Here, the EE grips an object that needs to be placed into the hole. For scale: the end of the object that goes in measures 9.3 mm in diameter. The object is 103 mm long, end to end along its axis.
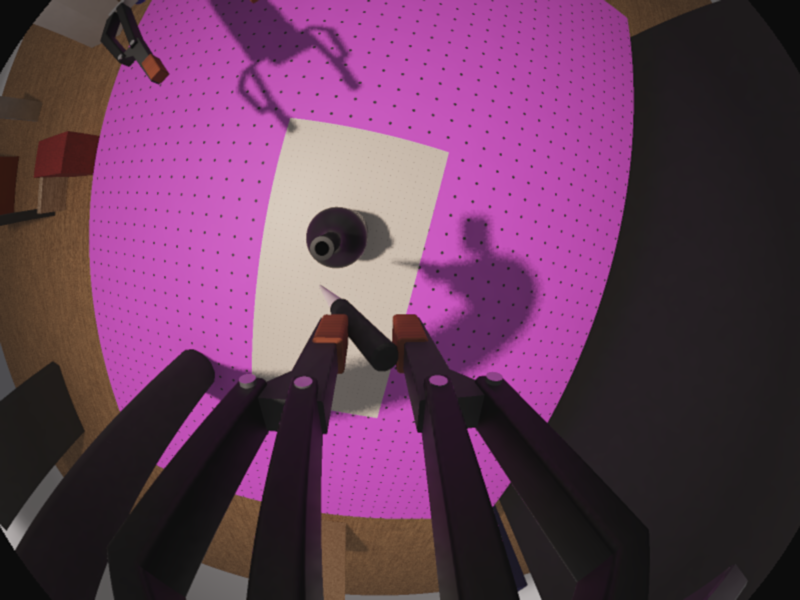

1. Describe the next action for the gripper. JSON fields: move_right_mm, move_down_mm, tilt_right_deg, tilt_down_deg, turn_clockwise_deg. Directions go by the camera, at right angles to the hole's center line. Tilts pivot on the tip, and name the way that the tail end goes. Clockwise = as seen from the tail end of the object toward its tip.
{"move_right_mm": -0.5, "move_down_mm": -22.4, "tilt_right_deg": -22, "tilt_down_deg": -1, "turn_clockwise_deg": 0}
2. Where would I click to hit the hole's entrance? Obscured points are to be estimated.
[321, 248]
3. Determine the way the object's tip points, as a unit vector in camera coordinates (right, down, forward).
[-0.46, -0.28, 0.84]
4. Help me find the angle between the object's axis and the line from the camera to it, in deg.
19 degrees
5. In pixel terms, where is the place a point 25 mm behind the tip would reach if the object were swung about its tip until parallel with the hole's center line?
[313, 296]
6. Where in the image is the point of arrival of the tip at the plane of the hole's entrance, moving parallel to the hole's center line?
[324, 279]
